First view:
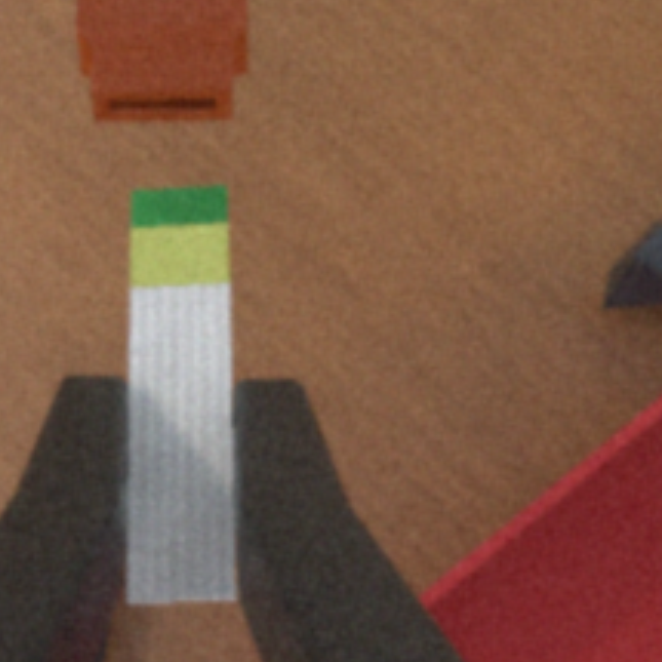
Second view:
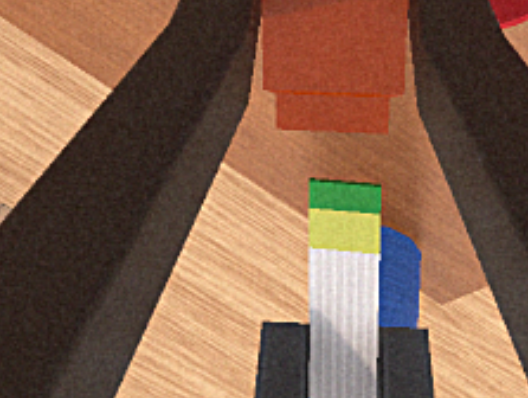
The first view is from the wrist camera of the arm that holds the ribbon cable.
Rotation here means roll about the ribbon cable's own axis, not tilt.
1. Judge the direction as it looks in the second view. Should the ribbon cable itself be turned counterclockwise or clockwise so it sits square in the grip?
Counterclockwise
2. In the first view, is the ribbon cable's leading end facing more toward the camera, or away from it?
Away
